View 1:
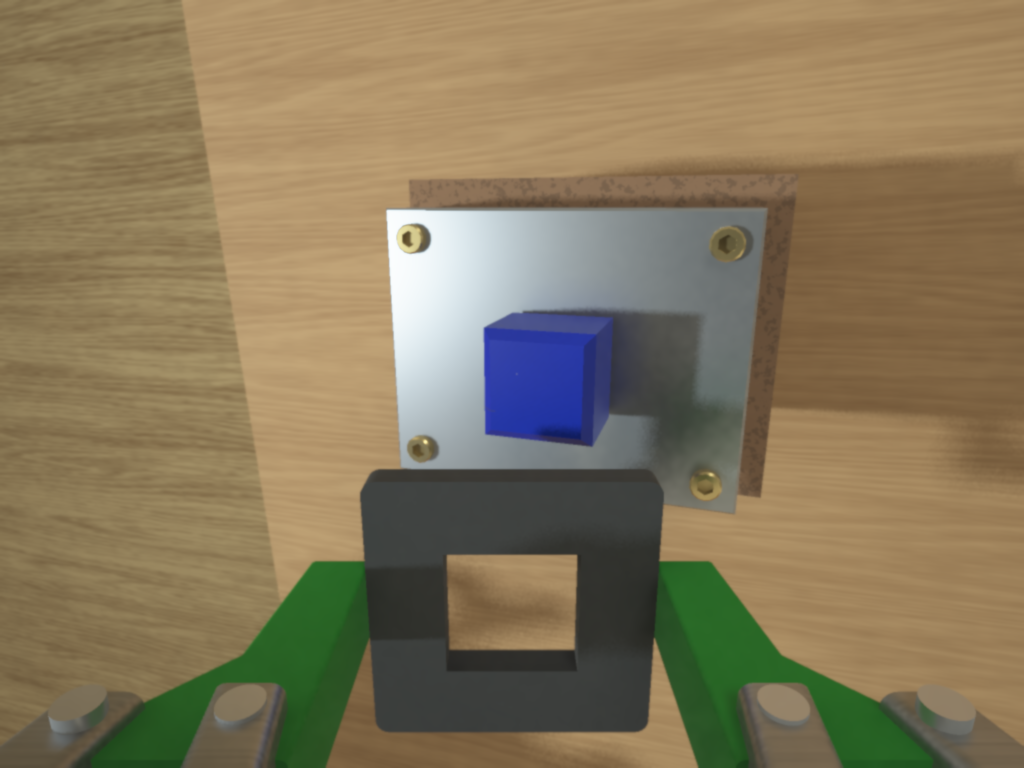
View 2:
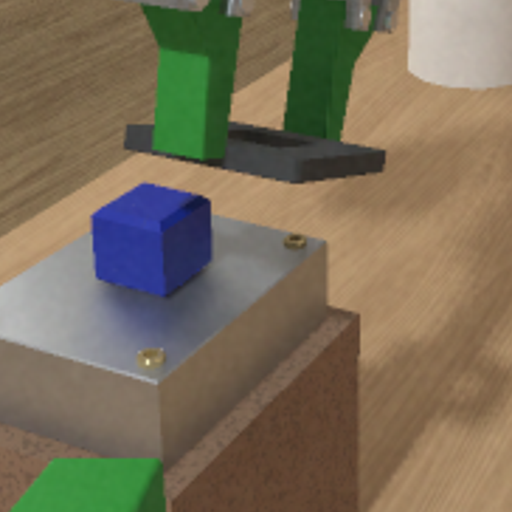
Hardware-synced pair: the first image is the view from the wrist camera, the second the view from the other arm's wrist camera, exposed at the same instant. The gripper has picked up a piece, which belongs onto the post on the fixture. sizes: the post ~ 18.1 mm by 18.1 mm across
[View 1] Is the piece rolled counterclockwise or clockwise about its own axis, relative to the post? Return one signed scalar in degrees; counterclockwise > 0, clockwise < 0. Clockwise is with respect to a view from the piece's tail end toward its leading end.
0
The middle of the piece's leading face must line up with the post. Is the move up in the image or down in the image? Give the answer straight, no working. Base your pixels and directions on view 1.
Up
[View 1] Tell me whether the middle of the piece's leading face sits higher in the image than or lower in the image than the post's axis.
Lower
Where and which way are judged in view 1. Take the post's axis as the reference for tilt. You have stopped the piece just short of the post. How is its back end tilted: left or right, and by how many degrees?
Right, 18°
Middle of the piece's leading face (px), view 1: (511, 595)
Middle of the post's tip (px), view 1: (535, 389)
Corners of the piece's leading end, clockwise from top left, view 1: (366, 467), (657, 467), (641, 708), (382, 708)
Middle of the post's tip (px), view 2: (151, 201)
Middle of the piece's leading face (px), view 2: (259, 160)
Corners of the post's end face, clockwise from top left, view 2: (100, 207), (143, 182), (200, 194), (159, 221)
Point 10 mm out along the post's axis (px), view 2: (148, 159)
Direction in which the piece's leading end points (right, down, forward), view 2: [-0.15, 0.99, 0.06]
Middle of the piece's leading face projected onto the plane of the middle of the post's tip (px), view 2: (260, 224)
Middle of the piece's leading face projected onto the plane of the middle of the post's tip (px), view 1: (539, 545)
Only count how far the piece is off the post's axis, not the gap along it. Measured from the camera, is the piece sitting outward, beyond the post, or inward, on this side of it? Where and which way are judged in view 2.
Inward
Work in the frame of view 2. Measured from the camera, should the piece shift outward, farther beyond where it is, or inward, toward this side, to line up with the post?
Outward
